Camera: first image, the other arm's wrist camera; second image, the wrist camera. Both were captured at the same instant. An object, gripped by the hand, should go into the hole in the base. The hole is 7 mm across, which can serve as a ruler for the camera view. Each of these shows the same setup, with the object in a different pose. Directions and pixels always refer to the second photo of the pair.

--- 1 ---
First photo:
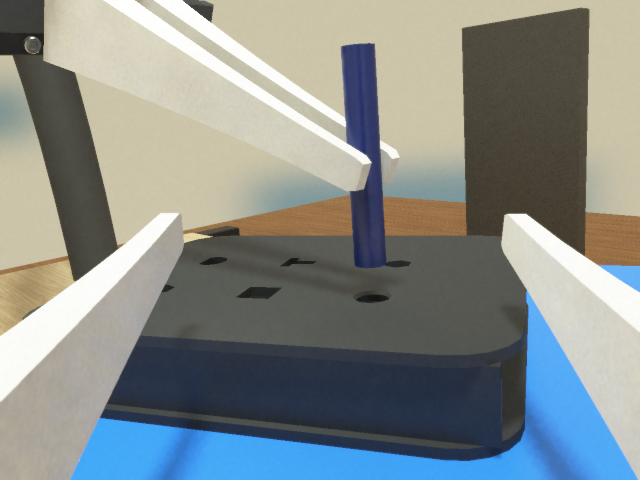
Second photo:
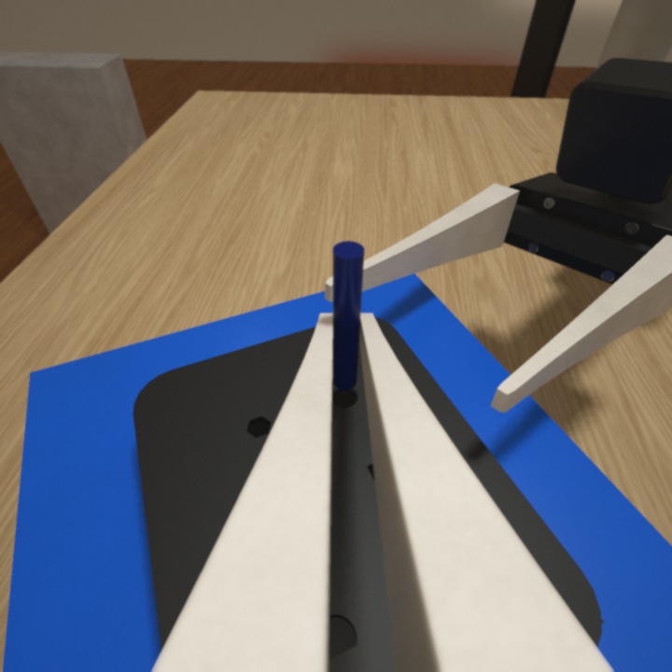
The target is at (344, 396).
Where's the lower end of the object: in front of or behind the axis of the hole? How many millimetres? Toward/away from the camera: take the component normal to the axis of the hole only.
0 mm

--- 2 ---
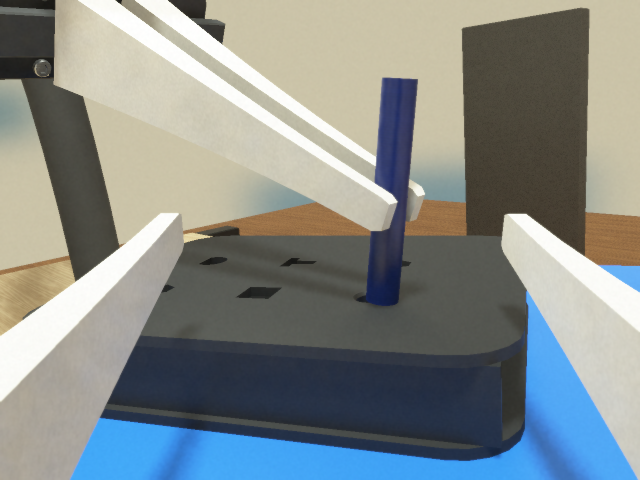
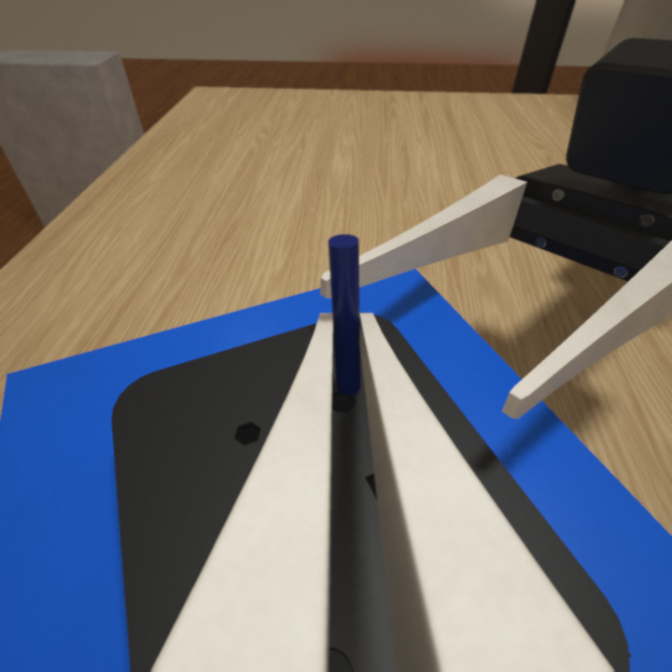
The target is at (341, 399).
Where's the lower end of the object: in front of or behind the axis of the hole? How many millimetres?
4 mm behind

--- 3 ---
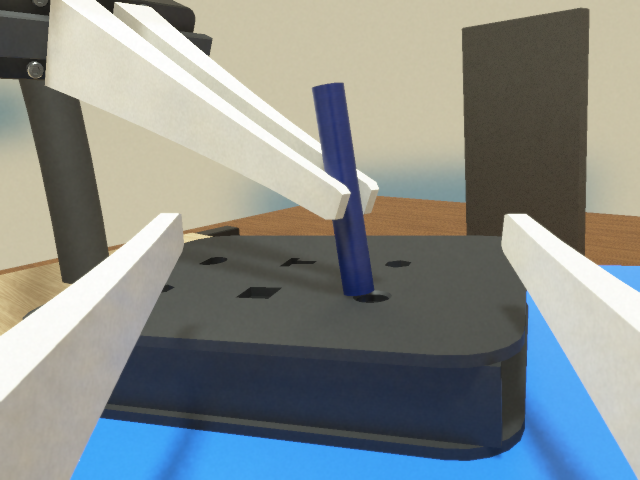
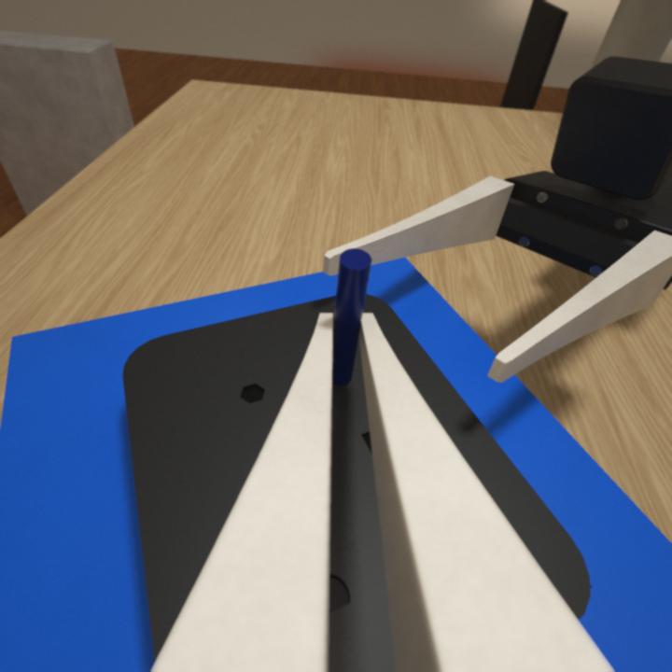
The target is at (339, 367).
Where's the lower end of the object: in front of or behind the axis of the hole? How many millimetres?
4 mm in front

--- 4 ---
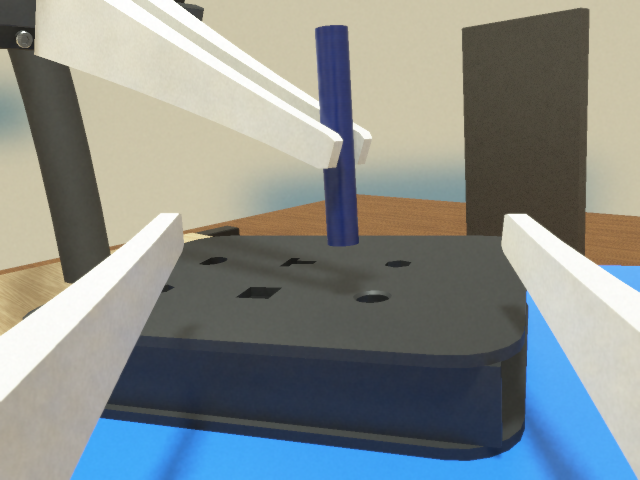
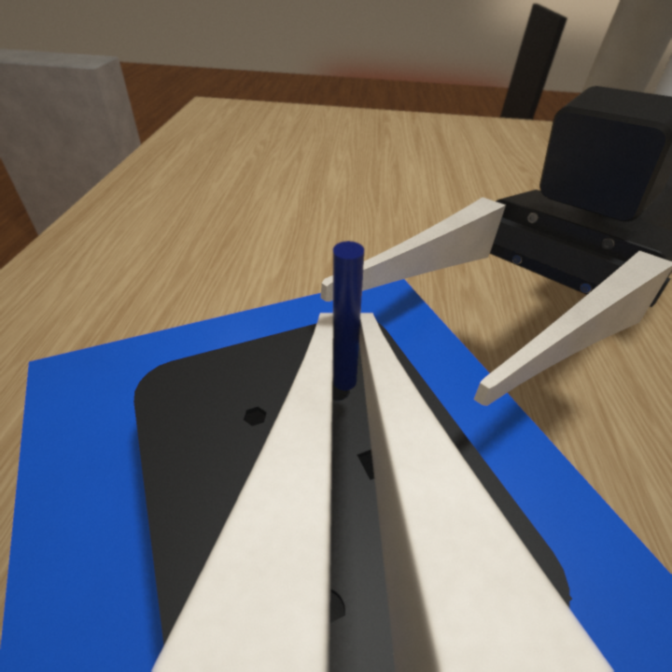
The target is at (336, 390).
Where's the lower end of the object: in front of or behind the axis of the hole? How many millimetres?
6 mm in front

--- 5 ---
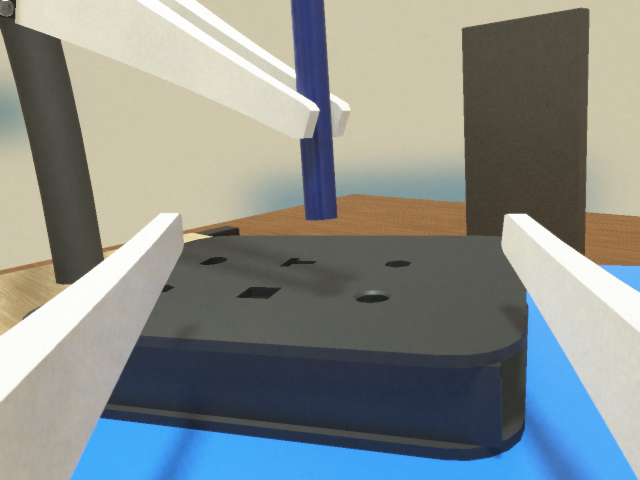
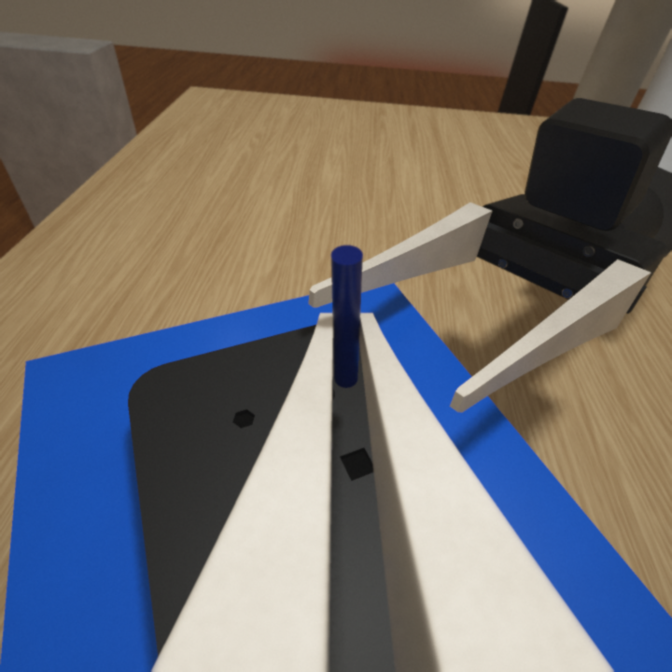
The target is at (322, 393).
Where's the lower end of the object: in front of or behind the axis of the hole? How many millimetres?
7 mm in front

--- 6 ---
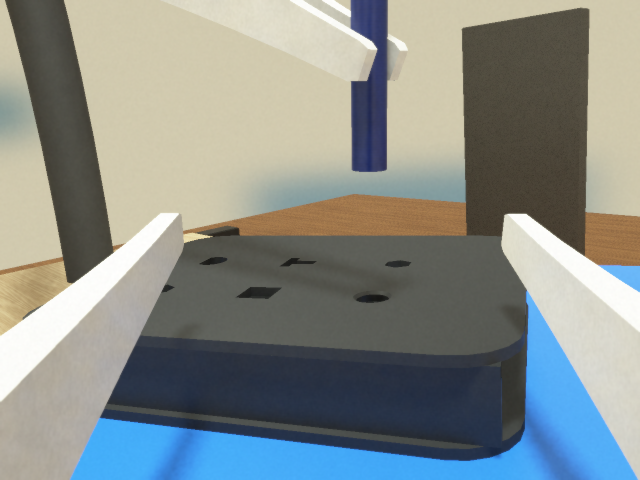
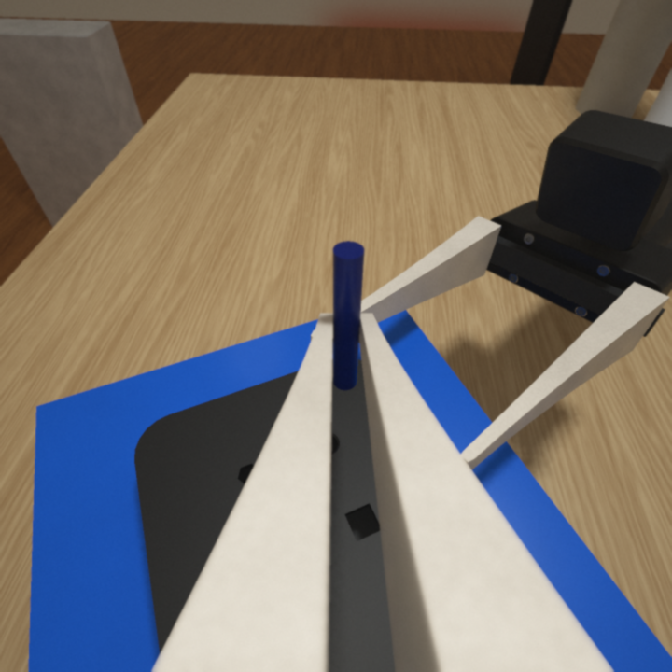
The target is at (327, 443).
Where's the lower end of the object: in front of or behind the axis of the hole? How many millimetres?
5 mm behind
